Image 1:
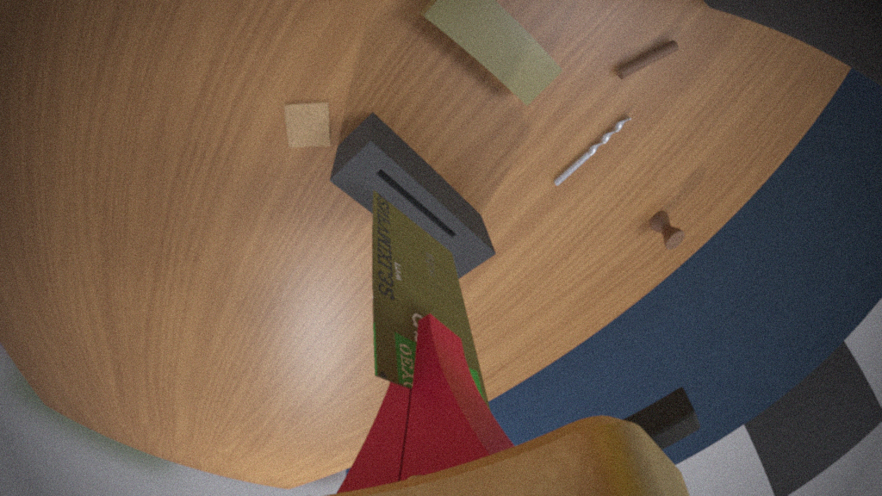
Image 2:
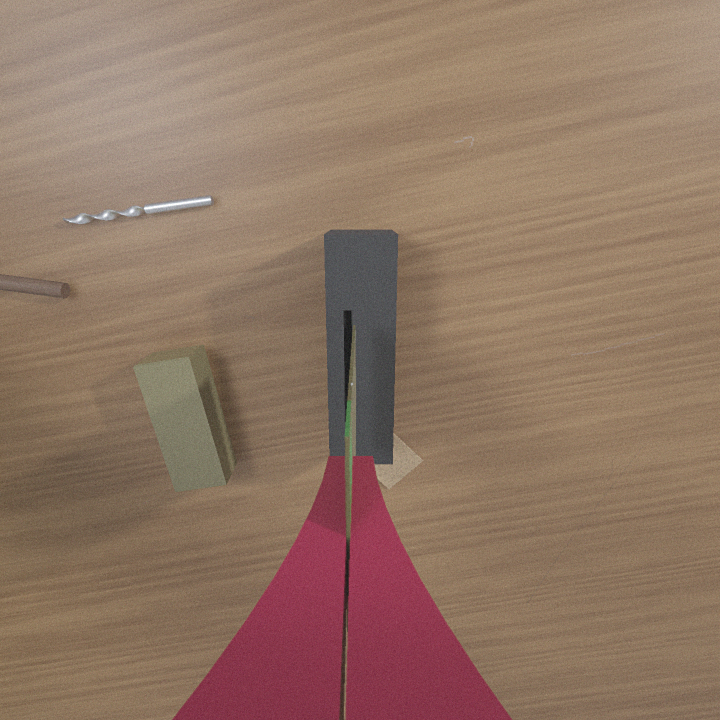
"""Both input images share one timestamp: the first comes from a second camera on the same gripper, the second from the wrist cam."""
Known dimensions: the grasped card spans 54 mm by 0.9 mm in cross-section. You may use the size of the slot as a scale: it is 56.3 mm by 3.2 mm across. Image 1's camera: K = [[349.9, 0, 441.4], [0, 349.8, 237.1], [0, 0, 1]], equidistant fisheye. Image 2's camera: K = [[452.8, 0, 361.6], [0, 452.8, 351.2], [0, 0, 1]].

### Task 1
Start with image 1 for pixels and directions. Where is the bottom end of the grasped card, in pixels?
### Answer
[415, 224]

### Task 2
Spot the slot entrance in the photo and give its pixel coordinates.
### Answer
[419, 206]

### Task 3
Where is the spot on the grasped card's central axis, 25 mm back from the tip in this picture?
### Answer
[421, 261]

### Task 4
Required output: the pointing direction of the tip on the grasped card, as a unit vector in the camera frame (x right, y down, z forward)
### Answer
[-0.15, -0.65, 0.75]

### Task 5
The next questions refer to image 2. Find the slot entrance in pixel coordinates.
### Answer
[348, 377]

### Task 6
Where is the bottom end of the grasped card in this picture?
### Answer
[354, 392]

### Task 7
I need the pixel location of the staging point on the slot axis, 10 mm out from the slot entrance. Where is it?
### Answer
[347, 386]

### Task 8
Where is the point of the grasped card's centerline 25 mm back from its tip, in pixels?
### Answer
[353, 420]

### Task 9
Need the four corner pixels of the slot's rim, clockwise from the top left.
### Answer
[343, 310], [351, 310], [352, 437], [345, 437]

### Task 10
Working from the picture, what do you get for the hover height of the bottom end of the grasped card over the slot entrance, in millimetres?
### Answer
12.9

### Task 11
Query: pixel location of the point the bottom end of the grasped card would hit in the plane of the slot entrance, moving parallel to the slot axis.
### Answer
[355, 379]

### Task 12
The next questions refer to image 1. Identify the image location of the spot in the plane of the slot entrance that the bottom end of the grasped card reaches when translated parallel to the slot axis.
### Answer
[413, 208]

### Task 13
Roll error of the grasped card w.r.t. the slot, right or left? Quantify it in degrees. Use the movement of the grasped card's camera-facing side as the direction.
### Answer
0 deg

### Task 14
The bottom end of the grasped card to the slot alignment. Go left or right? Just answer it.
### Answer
right

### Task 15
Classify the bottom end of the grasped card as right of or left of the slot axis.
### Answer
left

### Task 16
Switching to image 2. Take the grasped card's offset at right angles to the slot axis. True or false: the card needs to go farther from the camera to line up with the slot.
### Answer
False

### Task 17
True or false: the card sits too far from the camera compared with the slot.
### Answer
True

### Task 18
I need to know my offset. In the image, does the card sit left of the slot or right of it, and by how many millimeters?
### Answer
Right of it, 3.0 mm
